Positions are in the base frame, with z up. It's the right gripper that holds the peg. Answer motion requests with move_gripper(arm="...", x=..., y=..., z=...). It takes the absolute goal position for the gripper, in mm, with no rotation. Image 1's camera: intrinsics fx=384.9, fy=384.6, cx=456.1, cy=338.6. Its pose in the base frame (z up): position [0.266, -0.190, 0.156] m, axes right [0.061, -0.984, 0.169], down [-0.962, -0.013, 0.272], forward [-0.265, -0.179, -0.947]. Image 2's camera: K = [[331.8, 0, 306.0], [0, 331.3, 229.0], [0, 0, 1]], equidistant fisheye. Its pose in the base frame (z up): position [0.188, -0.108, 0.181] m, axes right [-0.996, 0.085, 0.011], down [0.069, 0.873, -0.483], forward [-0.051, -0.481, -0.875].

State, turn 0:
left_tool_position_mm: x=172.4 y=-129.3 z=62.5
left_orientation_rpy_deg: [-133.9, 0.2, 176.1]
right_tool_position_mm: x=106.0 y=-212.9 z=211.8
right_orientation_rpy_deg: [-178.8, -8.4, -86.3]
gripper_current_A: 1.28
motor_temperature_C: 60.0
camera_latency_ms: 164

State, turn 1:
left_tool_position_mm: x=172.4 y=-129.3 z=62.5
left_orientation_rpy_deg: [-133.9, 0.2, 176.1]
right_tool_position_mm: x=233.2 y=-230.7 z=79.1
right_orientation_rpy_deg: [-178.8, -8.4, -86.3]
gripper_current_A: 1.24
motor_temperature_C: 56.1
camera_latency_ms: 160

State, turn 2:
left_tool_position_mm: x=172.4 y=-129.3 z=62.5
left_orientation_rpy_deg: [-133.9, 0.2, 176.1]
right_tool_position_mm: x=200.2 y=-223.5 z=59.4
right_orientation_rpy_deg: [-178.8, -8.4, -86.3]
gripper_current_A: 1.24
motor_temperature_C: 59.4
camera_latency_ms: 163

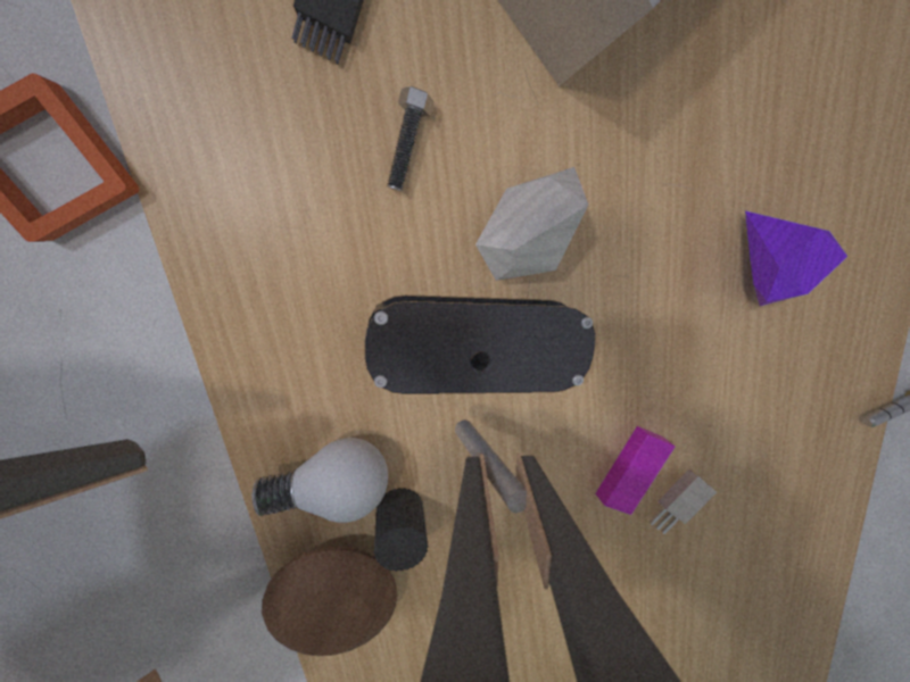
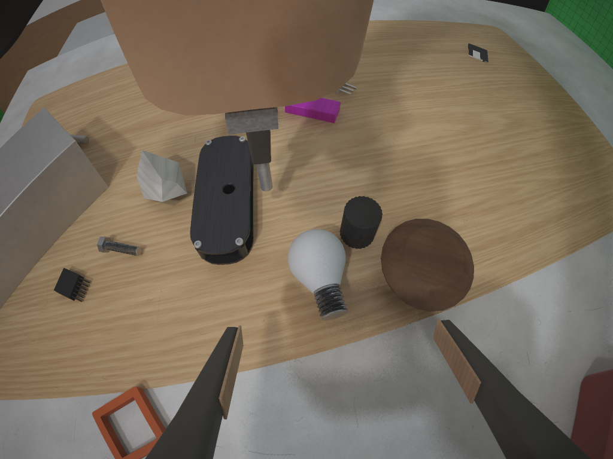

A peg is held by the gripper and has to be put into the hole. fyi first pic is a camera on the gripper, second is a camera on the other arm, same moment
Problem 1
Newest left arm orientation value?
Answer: [-133.9, 0.2, 176.1]

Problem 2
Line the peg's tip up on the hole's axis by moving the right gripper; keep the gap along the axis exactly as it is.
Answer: move_gripper(arm="right", x=223.0, y=-229.5, z=59.4)

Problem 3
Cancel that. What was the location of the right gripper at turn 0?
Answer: x=106.0 y=-212.9 z=211.8

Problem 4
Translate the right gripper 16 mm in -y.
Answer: move_gripper(arm="right", x=200.2, y=-239.5, z=59.4)
